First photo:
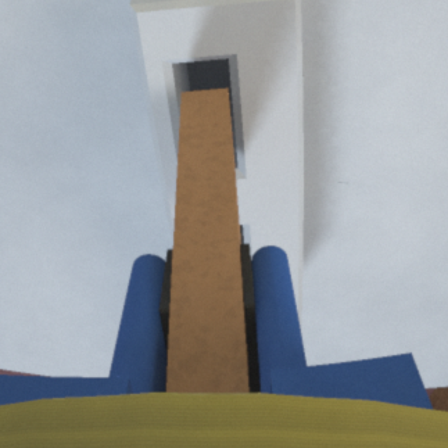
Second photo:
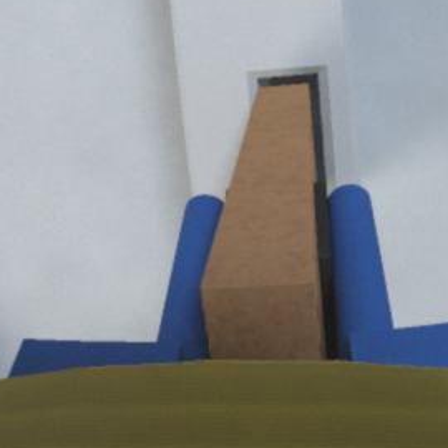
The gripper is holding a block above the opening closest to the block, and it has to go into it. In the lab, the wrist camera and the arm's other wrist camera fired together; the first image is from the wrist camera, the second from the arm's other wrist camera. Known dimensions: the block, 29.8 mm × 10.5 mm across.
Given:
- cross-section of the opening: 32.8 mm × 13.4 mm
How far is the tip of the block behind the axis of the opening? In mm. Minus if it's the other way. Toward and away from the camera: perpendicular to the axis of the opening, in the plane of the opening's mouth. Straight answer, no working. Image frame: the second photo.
-1
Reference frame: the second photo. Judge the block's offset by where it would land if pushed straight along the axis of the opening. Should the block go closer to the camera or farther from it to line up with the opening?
Farther
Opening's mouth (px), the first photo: (206, 123)
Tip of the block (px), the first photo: (210, 143)
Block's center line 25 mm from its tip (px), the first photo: (212, 215)
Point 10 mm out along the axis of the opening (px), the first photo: (207, 147)
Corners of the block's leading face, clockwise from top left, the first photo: (181, 91), (228, 87), (237, 190), (195, 193)
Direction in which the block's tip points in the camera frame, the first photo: [-0.01, -0.52, 0.86]
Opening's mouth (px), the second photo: (293, 149)
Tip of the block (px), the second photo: (289, 154)
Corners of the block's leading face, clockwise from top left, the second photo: (257, 87), (308, 83), (319, 217), (270, 220)
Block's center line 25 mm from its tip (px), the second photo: (286, 197)
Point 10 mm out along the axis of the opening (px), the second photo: (293, 164)
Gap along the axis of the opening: 7 mm
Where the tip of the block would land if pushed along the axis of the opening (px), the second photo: (289, 144)
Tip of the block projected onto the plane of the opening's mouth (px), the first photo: (210, 127)
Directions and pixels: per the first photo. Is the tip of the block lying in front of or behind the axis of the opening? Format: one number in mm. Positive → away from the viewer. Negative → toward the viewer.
+1
